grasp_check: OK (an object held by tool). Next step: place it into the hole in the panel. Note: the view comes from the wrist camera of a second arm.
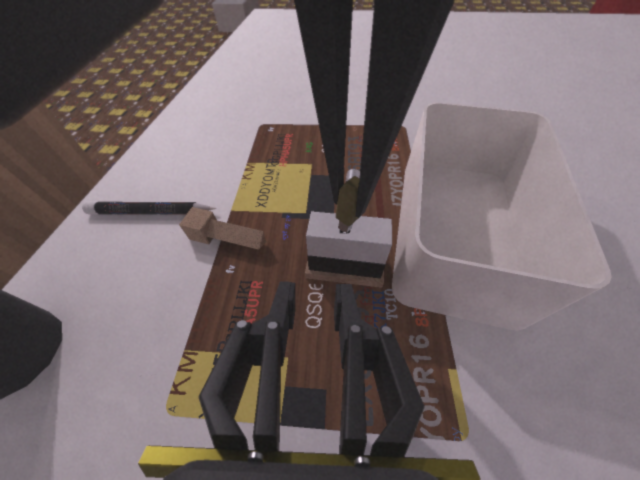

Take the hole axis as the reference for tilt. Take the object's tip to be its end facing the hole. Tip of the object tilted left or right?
Left
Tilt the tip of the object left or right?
Right
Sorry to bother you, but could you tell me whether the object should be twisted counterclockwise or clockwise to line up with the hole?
Counterclockwise
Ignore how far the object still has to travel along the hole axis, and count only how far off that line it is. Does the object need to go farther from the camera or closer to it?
Farther from the camera, by 6.6 mm.
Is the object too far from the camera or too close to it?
Too close to the camera, by 6.6 mm.
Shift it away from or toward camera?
Away
